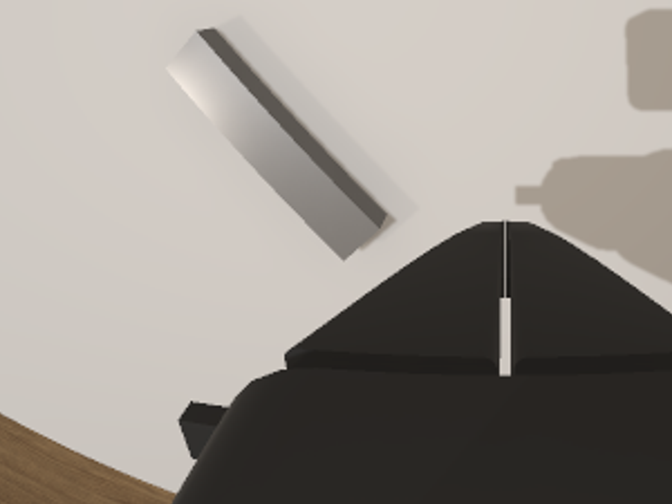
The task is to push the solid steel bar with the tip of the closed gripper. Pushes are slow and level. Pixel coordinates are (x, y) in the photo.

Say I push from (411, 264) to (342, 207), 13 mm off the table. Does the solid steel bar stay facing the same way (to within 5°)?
Yes.
